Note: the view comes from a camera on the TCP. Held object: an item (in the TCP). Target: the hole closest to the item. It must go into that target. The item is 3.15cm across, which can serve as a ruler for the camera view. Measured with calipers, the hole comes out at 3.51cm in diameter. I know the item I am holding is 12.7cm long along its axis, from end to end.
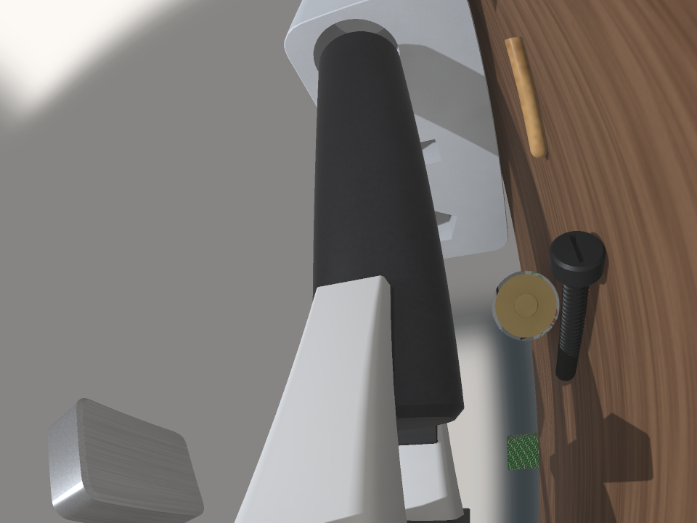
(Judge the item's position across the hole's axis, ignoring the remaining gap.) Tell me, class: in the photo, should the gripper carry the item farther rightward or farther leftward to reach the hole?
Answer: It should carry it farther leftward.
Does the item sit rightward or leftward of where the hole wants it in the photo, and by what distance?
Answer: Rightward, 1 mm
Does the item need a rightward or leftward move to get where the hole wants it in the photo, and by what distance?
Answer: Leftward, 1 mm
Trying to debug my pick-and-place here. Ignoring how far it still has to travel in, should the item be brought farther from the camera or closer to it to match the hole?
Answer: Farther
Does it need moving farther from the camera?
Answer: Yes.
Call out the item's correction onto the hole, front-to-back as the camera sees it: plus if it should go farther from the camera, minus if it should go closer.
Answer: +1 mm
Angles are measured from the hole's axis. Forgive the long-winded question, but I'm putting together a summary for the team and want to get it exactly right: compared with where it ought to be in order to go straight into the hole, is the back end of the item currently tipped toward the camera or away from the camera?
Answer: Away
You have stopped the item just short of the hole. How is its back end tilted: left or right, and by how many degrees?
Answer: Right, 5°
